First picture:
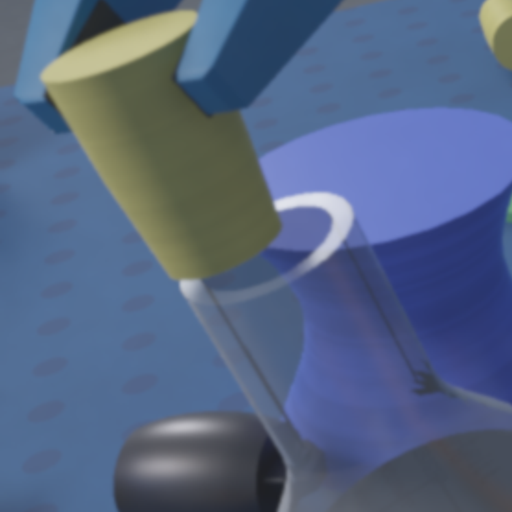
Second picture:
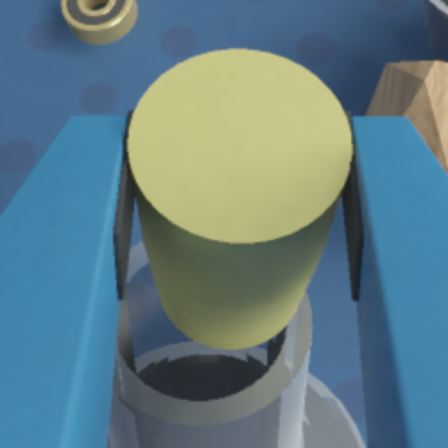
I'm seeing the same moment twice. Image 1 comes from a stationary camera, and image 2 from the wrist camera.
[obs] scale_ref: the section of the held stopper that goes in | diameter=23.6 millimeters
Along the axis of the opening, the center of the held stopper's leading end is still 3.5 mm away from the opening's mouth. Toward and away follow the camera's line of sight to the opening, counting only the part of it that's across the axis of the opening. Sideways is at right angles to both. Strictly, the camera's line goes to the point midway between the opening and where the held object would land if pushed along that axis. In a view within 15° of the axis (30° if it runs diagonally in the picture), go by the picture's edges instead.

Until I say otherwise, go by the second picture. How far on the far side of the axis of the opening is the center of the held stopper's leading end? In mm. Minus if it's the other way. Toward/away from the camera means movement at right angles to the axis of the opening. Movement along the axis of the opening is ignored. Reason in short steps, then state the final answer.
The second picture: tip at (230, 280), opening at (200, 320)
The first picture: tip at (225, 247), opening at (267, 246)
Let g be the gap along the axis, d the offset away from the second picture's camera, and s the offset to the right in the second picture
s ≈ 4.2 mm
In the second picture it looks 5.2 mm out along the axis: 0.46 g + 0.89 d - 0.02 s = 5.2
In the first picture it looks 3.0 mm out along the axis: 0.9 g - 0.33 d + 0.3 s = 3.0
Solving: g = 3.5 mm, d = 4.2 mm
Answer: 4.2
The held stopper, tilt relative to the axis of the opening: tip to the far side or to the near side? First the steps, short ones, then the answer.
Tip at (230, 280)
30 mm back along its center line: (237, 176)
If it were straight, that would be at (229, 156)
The difference has a component of 19.3 px to the near side
At about 7.0 px/mm, that's 19.3 / 7.0 = 2.8 mm
Its rear end leans asin(2.8 / 30) = 5° that way, so its tip points to the far side
Answer: Far side
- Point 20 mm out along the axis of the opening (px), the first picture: (213, 150)
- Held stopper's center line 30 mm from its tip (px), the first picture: (144, 90)
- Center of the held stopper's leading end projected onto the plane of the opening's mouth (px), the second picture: (230, 293)
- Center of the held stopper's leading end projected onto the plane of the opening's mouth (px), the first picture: (235, 263)
